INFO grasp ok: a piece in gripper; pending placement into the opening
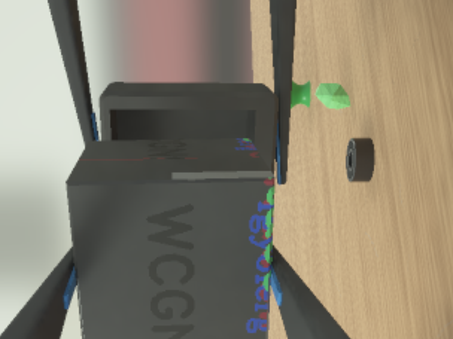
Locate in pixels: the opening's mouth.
x=183, y=180
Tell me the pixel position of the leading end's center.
x=171, y=214
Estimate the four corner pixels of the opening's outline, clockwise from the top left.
x=109, y=109, x=255, y=109, x=249, y=243, x=116, y=244
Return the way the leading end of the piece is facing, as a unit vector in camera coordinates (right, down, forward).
[-0.07, -0.39, 0.92]
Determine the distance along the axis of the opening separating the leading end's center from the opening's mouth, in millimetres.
30
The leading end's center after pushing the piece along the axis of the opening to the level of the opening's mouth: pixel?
x=171, y=190
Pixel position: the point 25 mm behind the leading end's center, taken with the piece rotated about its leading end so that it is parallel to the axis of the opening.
x=171, y=239
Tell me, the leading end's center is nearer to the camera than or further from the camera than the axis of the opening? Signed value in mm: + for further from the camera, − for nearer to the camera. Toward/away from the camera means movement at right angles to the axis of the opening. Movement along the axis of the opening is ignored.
4
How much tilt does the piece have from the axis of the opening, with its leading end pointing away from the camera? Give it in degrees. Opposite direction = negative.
0.8
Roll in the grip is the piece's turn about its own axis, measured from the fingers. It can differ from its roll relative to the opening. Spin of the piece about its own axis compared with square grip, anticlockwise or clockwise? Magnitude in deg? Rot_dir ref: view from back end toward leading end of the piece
1.0° anticlockwise
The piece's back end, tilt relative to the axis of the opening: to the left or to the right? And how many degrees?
0.8° right
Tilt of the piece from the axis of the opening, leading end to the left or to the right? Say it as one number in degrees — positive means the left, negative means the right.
0.8
